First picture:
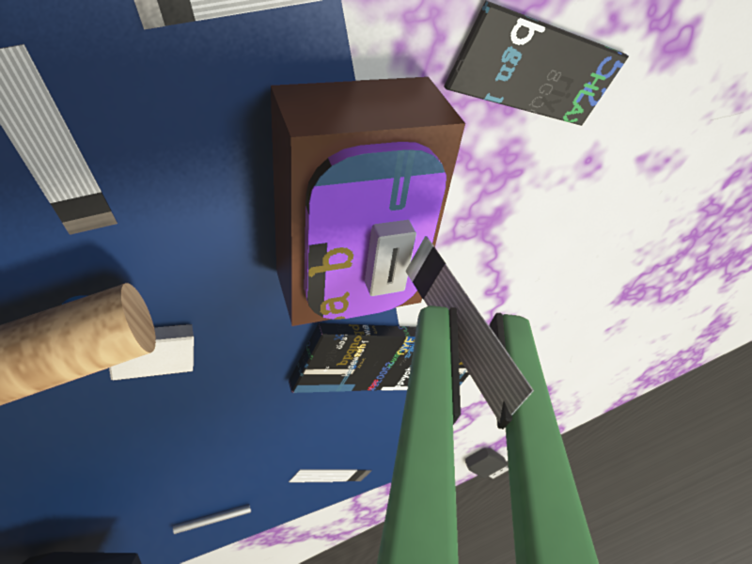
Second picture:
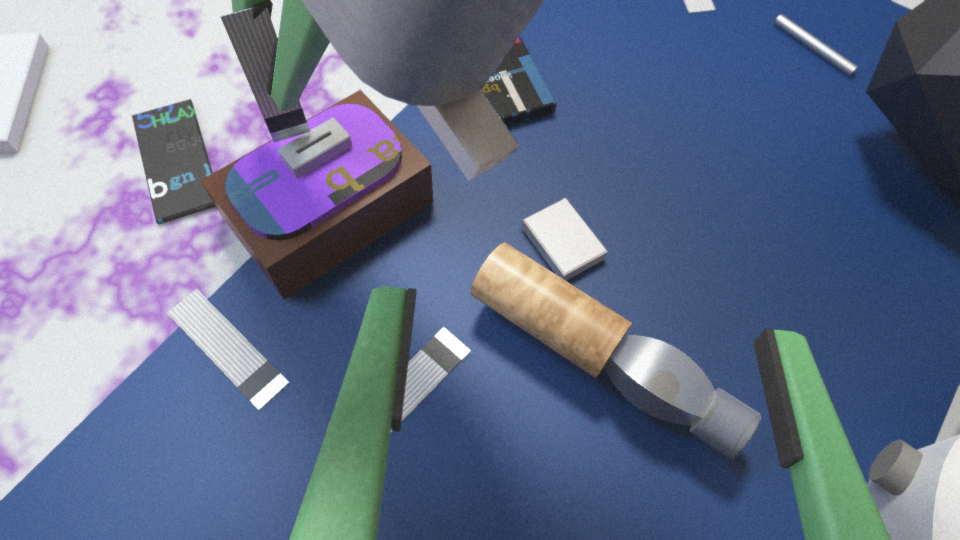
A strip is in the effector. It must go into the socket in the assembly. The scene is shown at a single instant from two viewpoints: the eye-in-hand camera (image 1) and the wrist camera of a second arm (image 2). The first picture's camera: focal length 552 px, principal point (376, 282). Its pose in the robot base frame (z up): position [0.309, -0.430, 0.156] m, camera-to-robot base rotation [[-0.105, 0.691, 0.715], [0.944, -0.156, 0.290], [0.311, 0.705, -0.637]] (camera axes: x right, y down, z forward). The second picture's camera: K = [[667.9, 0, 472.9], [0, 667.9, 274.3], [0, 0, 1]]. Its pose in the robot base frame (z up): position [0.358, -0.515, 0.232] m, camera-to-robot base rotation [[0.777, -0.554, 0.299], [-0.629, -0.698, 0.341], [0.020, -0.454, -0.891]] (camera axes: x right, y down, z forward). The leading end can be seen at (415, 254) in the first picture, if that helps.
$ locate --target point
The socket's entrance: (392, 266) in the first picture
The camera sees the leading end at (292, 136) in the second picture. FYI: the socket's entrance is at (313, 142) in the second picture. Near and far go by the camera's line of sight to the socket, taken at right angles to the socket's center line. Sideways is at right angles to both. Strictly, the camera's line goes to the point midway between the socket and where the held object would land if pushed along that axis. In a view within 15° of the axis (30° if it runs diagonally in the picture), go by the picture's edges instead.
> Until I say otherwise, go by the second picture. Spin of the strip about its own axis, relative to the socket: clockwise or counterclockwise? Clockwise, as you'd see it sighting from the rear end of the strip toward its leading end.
Clockwise

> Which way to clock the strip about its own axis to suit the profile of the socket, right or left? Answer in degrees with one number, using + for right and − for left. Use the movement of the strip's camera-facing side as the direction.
18

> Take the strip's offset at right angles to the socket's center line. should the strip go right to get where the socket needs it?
yes

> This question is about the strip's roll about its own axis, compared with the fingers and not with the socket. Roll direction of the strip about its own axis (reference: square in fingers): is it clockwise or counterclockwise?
Clockwise

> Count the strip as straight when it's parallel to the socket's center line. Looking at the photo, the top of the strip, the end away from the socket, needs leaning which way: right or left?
right

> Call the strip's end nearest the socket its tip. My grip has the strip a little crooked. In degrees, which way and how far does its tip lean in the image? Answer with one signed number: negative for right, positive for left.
-2°

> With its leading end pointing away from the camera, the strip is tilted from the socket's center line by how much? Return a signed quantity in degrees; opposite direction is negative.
-4

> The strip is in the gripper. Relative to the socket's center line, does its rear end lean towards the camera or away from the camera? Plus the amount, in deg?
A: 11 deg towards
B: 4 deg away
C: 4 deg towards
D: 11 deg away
B

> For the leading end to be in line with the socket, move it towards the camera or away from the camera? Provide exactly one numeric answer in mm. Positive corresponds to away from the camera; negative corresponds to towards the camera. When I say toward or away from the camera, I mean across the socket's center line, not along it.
-3.4

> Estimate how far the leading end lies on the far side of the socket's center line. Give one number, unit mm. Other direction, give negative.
3.4
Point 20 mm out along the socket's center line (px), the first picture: (422, 327)
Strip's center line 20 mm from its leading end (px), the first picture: (454, 313)
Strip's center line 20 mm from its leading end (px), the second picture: (273, 87)
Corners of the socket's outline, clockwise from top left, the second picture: (296, 150), (329, 131), (331, 133), (298, 153)
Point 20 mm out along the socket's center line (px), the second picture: (300, 96)
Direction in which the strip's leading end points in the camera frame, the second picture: [0.03, 0.51, 0.86]
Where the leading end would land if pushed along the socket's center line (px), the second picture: (292, 138)
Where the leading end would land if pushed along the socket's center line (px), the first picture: (414, 250)

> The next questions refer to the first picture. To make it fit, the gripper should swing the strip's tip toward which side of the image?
Right

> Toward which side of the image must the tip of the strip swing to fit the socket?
Right

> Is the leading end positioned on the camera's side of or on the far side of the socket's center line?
Camera's side

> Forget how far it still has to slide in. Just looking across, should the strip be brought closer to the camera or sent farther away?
farther away
